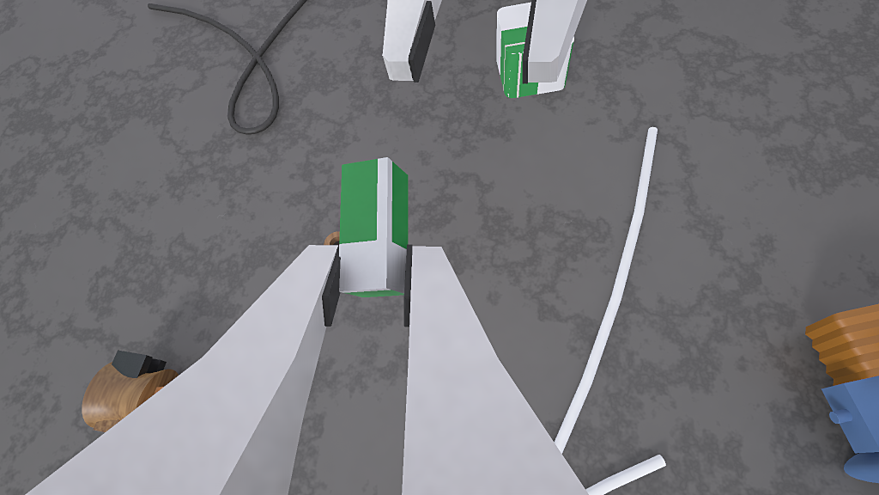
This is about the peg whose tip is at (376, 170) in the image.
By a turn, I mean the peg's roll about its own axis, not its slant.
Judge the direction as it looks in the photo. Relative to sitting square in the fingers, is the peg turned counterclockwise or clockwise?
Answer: counterclockwise
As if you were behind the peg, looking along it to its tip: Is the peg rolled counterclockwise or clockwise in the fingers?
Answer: counterclockwise
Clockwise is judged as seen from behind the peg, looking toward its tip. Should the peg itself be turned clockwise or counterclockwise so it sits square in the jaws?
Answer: clockwise
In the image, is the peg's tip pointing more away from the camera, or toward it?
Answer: away
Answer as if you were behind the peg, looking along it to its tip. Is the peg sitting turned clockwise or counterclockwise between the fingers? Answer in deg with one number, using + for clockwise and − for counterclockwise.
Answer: -22
